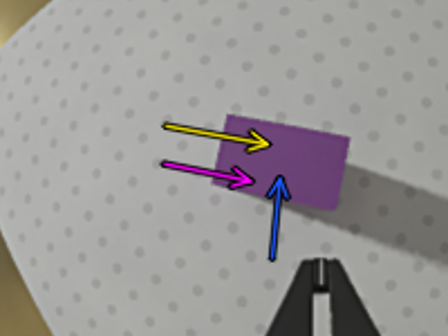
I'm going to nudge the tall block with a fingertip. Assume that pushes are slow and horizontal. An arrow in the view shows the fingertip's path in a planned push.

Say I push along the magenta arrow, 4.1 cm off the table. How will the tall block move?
It slides, and turns counterclockwise by about 30° (seen from above).
